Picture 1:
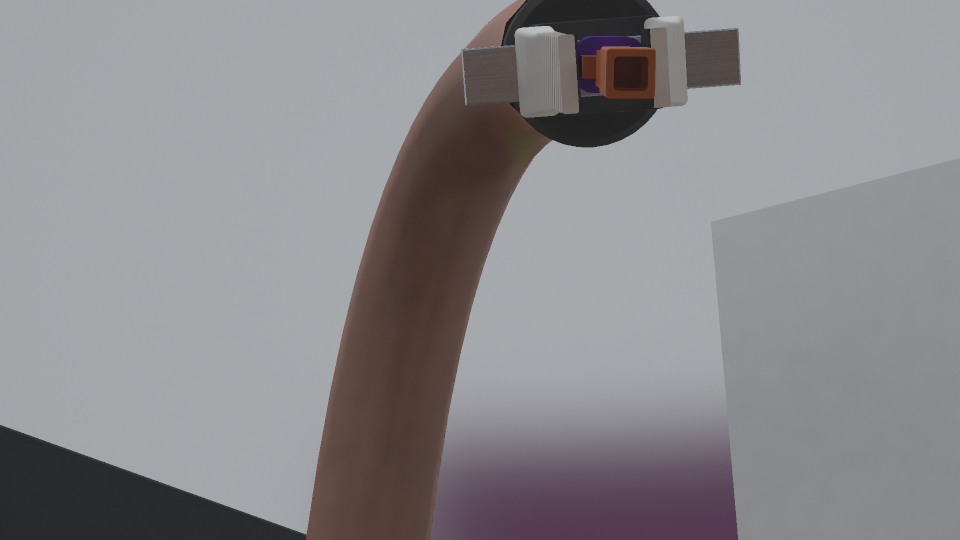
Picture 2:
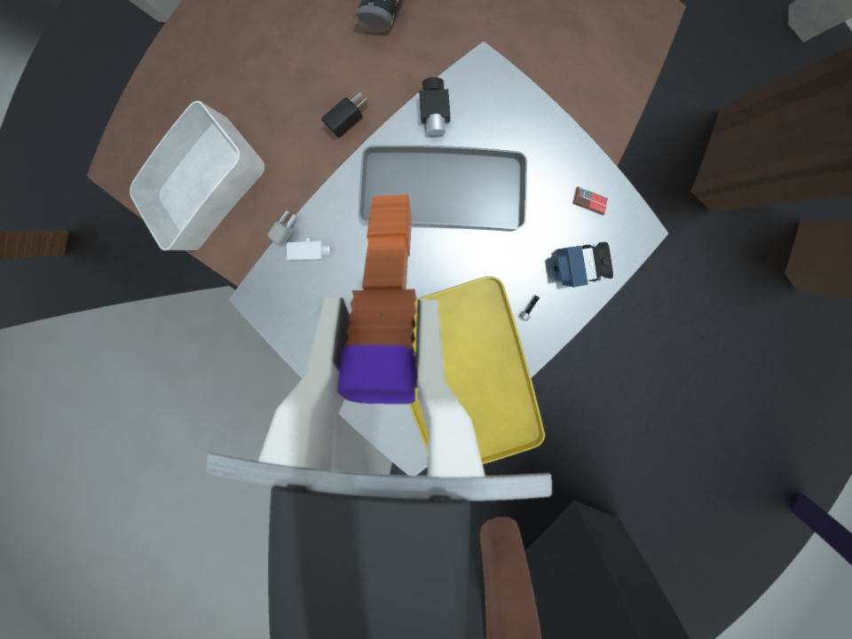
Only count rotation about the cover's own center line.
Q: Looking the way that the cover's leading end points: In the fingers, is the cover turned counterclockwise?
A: Yes
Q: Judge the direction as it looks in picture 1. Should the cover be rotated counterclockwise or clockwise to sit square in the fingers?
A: Counterclockwise
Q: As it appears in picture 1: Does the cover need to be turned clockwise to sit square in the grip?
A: No
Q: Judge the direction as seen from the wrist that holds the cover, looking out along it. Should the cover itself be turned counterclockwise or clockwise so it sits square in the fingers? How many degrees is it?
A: 5° clockwise
